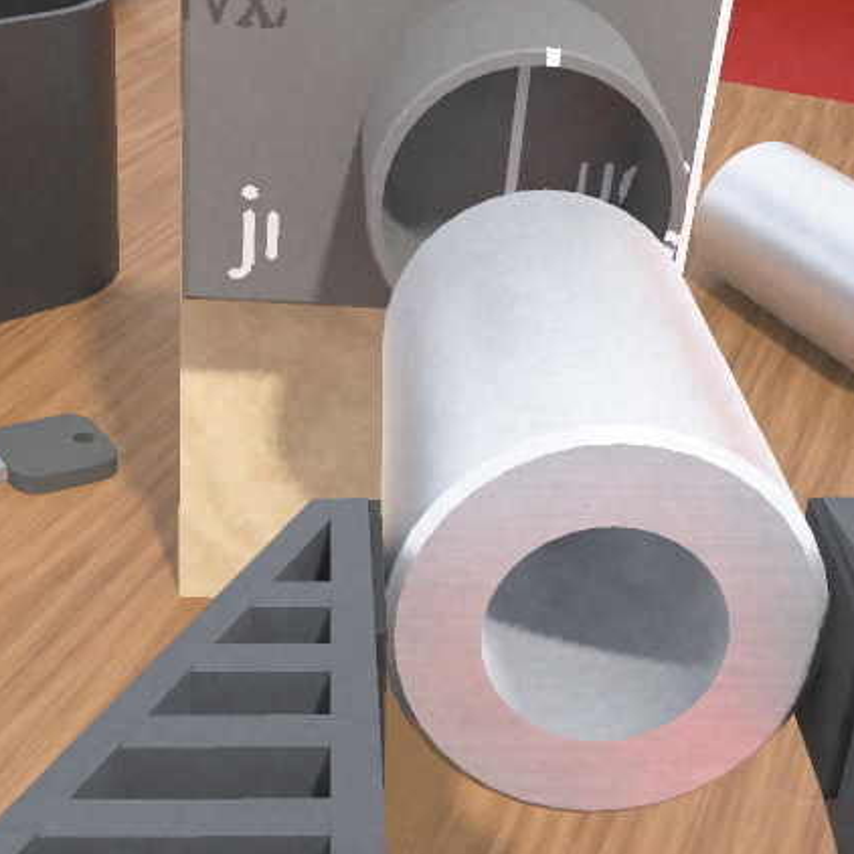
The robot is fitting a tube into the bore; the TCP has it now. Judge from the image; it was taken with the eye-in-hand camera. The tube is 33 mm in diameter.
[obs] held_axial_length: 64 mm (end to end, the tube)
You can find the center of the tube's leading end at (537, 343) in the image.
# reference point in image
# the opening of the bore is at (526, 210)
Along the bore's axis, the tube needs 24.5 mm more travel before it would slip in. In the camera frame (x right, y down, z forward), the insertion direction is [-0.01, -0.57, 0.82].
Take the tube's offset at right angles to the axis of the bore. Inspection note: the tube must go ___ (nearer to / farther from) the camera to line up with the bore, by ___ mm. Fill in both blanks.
Nearer to, 4.7 mm

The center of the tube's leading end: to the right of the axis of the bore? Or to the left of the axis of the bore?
left

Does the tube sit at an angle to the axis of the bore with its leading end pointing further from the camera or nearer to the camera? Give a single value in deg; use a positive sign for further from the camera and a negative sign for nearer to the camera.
+6

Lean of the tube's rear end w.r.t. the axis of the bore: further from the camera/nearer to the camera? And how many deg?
nearer, 6 degrees
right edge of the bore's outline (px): (669, 170)
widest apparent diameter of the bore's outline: 295 px
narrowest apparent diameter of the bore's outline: 271 px
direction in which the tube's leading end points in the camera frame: [0.03, -0.48, 0.88]
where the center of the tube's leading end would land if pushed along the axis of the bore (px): (515, 252)
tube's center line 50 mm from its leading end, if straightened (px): (600, 610)
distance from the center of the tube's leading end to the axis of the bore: 5.3 mm
